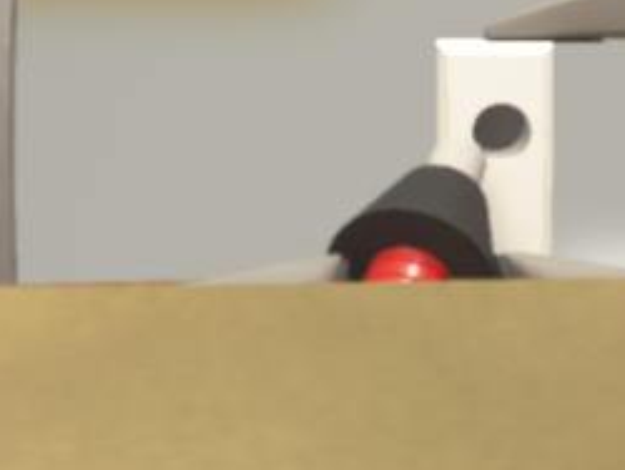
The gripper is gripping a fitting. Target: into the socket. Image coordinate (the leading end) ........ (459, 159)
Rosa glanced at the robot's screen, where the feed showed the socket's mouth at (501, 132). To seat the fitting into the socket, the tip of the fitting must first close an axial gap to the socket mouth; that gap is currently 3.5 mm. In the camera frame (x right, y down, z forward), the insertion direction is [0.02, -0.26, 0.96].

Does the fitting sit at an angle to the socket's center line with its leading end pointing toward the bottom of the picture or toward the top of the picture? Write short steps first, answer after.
Leading end at (459, 159)
30 mm back along its center line: (421, 255)
If it were straight, that would be at (463, 190)
The difference has a component of 70.5 px toward the bottom of the picture
At about 6.2 px/mm, that's 70.5 / 6.2 = 11.4 mm
Its rear end leans asin(11.4 / 30) = 22° that way, so its leading end points toward the top of the picture
Answer: up
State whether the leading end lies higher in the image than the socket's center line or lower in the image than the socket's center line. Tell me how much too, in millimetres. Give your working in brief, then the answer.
Leading end at (459, 159), socket at (501, 132)
Gap along the axis ≈ 3.5 mm
Pushed straight in, it lands at (459, 157)
Its miss has a component of 24.8 px toward the bottom of the picture
Scale that way ≈ 5.21 px/mm
Offset = 24.8 / 5.21 = 4.8 mm
Answer: lower, 4.8 mm
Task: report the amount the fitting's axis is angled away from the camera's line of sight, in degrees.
33°
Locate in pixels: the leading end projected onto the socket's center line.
(502, 134)
